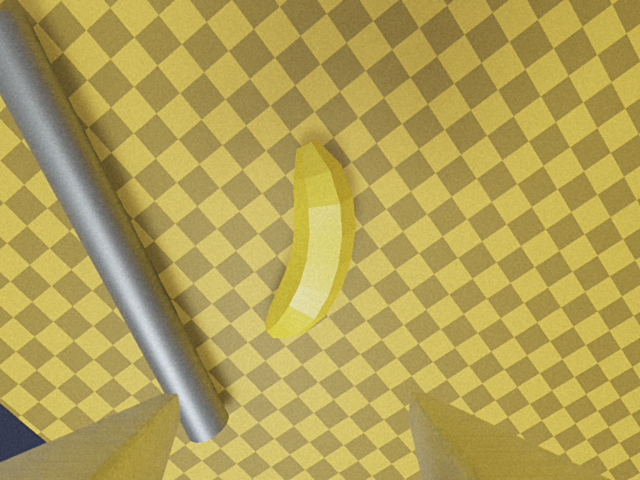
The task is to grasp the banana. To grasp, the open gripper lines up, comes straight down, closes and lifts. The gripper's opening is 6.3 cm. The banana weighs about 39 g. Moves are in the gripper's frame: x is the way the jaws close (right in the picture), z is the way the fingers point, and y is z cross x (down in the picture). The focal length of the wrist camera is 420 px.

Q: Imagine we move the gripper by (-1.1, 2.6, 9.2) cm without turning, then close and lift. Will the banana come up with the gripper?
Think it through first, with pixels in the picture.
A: Open fingertips: (216, 326) and (342, 326)
Their height above the table: 1.2 cm
Way in: clear.
The fingers overlap it by 0.9 cm from their tips.
They meet a corner or a slope.
That's too steep for friction to hold.
Answer: No.
